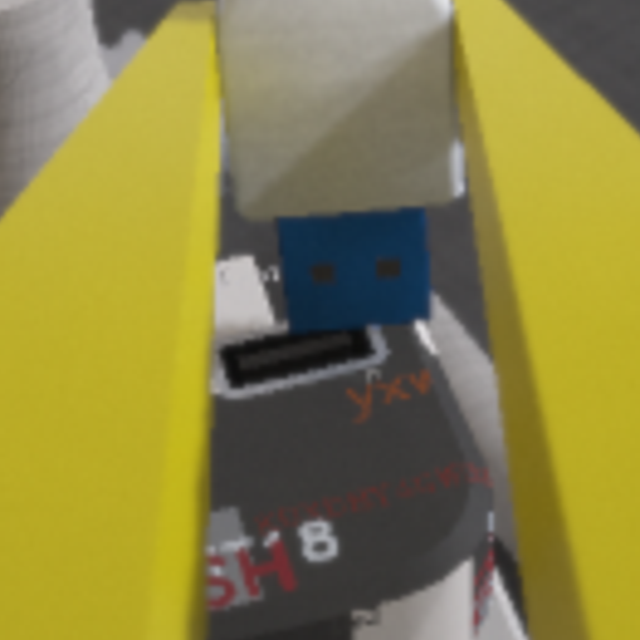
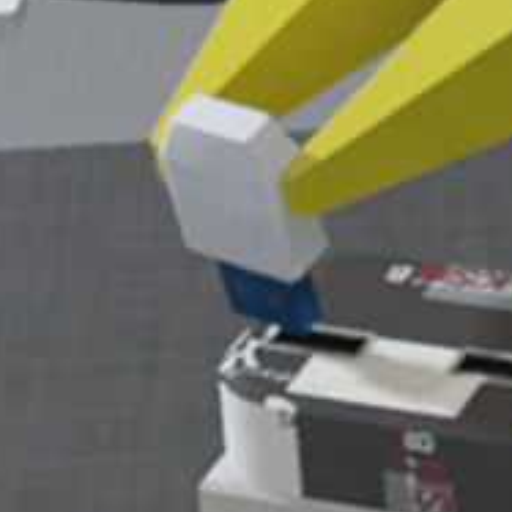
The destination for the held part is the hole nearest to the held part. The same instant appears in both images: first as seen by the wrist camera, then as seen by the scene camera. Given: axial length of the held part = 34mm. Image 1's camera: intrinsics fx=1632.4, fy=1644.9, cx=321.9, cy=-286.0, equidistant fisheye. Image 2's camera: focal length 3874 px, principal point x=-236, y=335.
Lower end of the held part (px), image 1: x=360, y=315
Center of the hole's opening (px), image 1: x=296, y=352
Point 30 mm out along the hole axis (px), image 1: x=266, y=78
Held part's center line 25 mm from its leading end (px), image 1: x=335, y=42
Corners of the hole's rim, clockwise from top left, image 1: x=216, y=347, x=360, y=313, x=377, y=356, x=230, y=391
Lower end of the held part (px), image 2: x=277, y=314
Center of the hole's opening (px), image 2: x=318, y=340
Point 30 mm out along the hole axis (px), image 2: x=302, y=136
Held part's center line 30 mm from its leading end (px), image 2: x=226, y=143
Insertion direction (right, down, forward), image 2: [0.14, 0.86, 0.49]
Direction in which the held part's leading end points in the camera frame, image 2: [0.30, 0.72, 0.63]
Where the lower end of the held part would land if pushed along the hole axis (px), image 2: x=279, y=334
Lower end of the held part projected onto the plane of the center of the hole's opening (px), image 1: x=362, y=338

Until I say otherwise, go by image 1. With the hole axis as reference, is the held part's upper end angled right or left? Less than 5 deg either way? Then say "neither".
neither

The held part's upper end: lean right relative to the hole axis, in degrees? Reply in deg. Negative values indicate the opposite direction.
-1

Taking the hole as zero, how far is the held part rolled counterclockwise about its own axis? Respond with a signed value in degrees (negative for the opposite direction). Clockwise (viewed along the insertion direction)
-14

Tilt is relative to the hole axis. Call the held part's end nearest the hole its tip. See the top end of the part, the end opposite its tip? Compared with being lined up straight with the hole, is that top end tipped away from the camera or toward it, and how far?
Away from the camera, 15 degrees.

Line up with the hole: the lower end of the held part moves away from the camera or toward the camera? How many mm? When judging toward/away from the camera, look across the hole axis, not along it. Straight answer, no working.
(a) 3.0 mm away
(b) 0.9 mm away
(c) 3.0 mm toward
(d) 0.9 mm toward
d

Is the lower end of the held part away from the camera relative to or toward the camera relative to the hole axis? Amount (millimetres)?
Away, 0.9 mm
